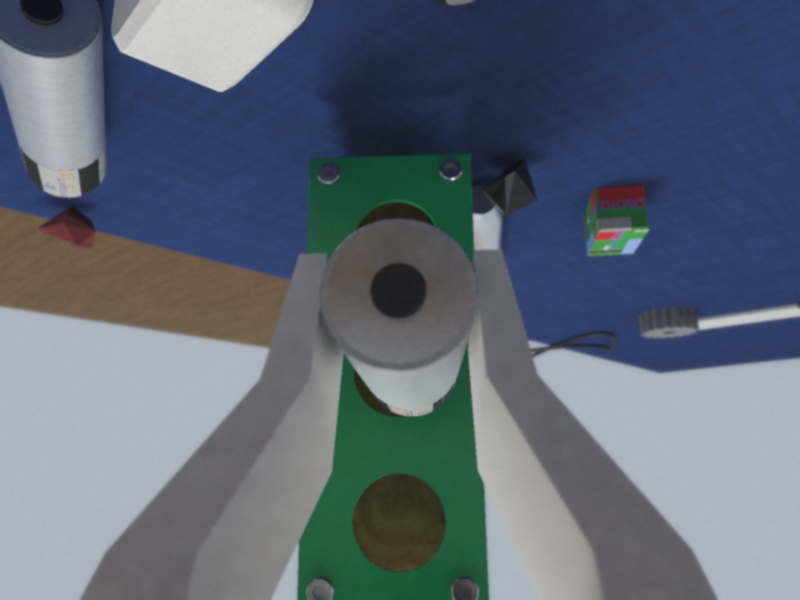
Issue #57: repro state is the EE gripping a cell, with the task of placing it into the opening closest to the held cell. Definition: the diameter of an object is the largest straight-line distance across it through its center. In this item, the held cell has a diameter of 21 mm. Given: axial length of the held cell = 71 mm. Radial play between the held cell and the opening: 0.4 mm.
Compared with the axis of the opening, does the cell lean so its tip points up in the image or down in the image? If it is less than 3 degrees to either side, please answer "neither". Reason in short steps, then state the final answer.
Tip at [411, 371]
50 mm back along its center line: [404, 325]
If it were straight, that would be at [404, 325]
The difference has a component of 0.0 px down in the image
At about 6.05 px/mm, that's 0.0 / 6.05 = 0.0 mm
Its rear end leans asin(0.0 / 50) = 0° that way
=> neither
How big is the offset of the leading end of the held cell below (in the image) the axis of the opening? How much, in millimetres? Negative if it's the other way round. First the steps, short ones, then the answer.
Tip at [411, 371], opening at [397, 371]
Gap along the axis ≈ 5.4 mm
Pushed straight in, it lands at [412, 374]
Its miss has a component of 3.0 px down in the image
Scale that way ≈ 4.05 px/mm
Offset = 3.0 / 4.05 = 0.7 mm
=> 0.7
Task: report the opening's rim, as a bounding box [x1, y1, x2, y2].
[353, 328, 441, 416]
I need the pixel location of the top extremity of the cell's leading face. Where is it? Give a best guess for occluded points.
[411, 328]
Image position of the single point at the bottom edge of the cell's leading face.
[412, 416]
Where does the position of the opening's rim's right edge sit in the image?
[441, 371]
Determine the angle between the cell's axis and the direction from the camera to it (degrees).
9 degrees
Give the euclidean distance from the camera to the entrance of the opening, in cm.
15.7 cm
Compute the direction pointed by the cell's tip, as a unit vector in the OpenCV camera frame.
[0.04, 0.26, 0.97]
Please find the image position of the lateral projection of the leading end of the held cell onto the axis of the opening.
[396, 368]
